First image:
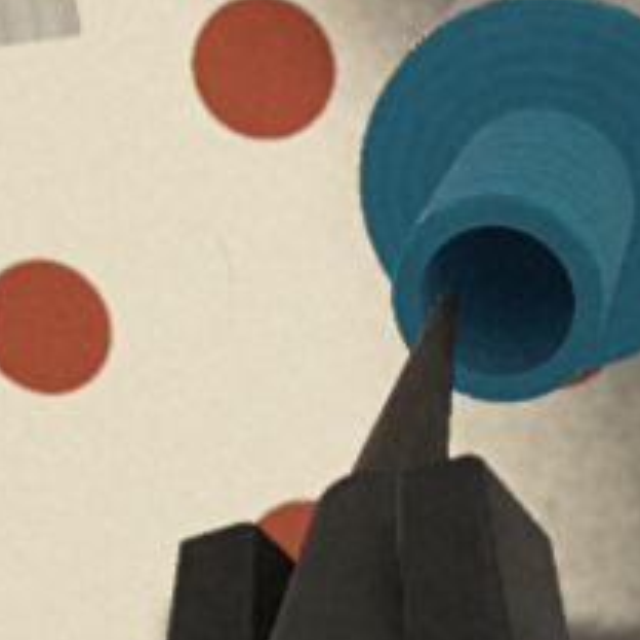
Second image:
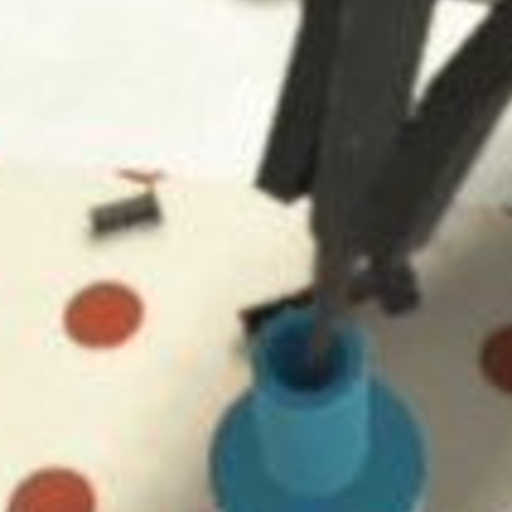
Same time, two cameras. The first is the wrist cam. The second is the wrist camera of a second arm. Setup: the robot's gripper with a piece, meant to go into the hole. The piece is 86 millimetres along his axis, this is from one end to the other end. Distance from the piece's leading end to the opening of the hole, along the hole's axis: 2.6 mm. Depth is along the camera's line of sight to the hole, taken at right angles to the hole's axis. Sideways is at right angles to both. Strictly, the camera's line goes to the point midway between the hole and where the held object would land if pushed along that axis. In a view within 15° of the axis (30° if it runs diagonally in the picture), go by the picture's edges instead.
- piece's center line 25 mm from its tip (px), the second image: (339, 243)
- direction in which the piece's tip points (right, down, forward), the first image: [0.19, -0.38, 0.90]
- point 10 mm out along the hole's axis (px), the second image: (304, 318)
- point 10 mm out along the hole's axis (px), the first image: (476, 346)

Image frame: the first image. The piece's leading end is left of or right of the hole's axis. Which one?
left

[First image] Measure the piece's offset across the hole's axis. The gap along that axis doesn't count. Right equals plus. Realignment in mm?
3 mm
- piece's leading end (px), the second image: (312, 367)

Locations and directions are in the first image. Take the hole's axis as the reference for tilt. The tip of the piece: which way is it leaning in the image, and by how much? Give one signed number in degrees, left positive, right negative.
6°

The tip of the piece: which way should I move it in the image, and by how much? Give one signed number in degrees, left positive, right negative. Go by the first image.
-6°
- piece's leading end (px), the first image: (449, 297)
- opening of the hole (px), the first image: (496, 301)
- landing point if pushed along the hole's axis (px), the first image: (454, 286)
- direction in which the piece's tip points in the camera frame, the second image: [-0.14, 0.65, 0.75]
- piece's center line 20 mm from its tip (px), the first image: (406, 456)

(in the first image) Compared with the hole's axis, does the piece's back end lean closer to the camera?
no
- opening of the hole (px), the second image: (307, 356)
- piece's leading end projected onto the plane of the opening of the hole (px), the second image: (313, 376)
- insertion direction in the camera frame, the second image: [0.02, 0.56, 0.83]

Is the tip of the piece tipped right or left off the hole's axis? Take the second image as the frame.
left

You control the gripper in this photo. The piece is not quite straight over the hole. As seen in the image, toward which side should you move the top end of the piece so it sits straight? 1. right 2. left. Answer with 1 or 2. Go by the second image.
2

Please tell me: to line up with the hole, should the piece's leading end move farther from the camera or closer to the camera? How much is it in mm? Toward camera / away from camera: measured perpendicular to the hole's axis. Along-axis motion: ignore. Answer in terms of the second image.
3 mm farther

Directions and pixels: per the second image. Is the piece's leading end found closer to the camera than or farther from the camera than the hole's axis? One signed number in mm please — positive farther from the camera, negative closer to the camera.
-3
